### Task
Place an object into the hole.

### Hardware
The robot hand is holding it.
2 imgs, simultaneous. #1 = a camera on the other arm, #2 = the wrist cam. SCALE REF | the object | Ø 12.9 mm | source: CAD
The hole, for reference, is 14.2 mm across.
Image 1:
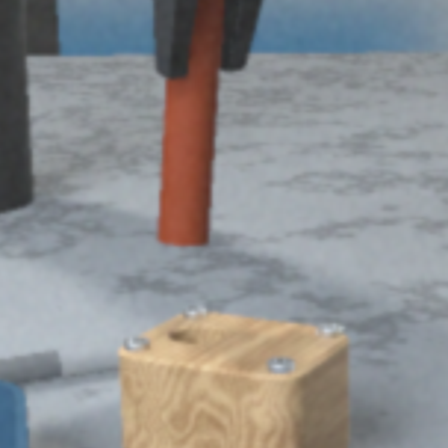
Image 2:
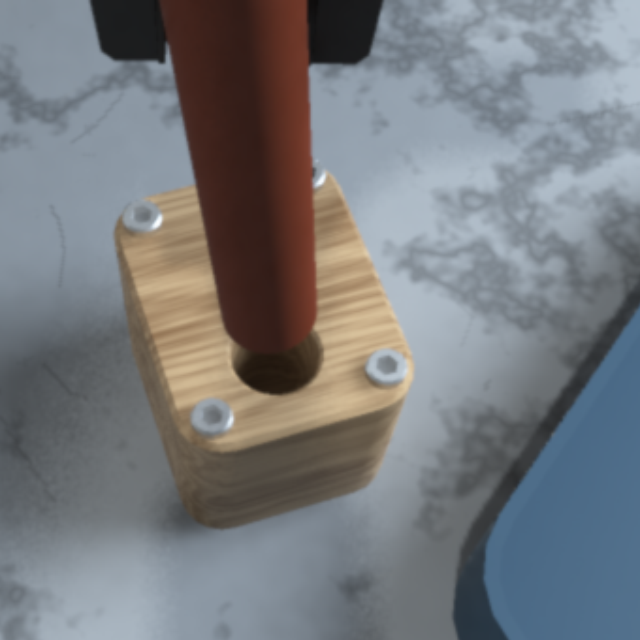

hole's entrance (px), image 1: (198, 334)
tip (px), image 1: (183, 241)
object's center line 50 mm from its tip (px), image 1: (195, 35)
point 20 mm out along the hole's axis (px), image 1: (195, 255)
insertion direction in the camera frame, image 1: [0.02, 0.96, 0.28]
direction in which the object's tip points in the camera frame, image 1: [-0.07, 0.98, 0.21]
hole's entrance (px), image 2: (275, 353)
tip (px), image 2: (269, 311)
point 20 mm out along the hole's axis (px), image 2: (282, 278)
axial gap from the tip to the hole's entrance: 22.0 mm
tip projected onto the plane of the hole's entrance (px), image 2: (262, 390)
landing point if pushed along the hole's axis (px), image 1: (185, 326)
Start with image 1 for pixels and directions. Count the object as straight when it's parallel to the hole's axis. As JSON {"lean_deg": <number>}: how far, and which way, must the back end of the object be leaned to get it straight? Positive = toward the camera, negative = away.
{"lean_deg": 4}
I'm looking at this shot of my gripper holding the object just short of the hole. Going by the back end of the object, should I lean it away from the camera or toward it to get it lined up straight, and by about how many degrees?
Toward the camera, 4°
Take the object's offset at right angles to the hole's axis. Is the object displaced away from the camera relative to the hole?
Yes
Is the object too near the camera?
No
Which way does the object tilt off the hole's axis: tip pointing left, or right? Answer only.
left
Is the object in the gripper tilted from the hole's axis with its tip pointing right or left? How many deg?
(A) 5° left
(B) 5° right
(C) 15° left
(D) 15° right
A
